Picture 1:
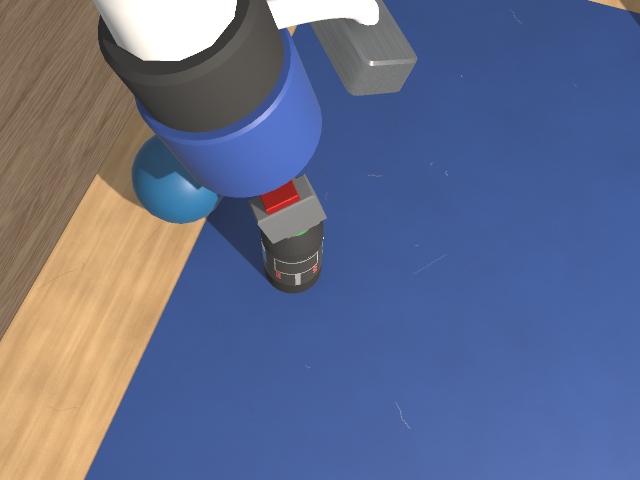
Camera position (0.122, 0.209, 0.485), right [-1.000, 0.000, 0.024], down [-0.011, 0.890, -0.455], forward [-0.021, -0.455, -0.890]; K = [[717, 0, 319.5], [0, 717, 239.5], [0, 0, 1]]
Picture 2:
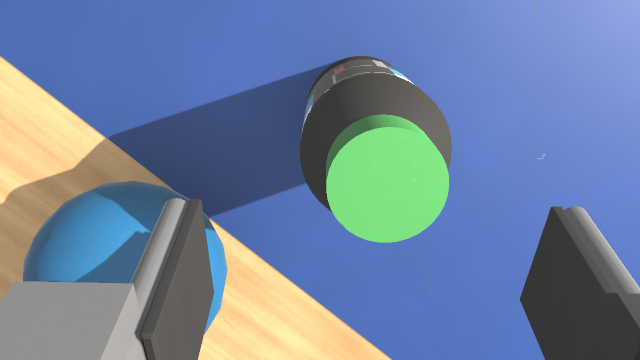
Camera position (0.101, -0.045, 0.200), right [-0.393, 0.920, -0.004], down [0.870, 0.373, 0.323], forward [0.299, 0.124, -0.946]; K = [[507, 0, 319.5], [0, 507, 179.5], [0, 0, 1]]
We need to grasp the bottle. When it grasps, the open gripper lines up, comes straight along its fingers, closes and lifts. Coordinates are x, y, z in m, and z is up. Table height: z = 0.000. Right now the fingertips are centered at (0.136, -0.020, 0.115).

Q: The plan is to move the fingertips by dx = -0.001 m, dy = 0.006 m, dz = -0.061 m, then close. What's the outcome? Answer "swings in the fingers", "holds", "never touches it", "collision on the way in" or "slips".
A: holds

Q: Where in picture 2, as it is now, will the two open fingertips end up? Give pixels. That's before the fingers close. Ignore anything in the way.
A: (272, 161) and (473, 165)

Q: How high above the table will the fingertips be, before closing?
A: 0.054 m

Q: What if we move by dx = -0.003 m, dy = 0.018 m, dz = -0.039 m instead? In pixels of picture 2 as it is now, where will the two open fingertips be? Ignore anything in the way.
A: (307, 196) and (538, 201)

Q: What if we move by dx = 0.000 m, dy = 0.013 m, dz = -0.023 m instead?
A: (284, 224) and (544, 229)

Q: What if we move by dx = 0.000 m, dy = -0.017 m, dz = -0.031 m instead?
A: (170, 164) and (421, 169)

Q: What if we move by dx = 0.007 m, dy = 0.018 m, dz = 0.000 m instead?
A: (285, 309) and (596, 316)

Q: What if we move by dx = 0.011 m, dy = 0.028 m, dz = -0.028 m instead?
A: (324, 274) and (563, 279)
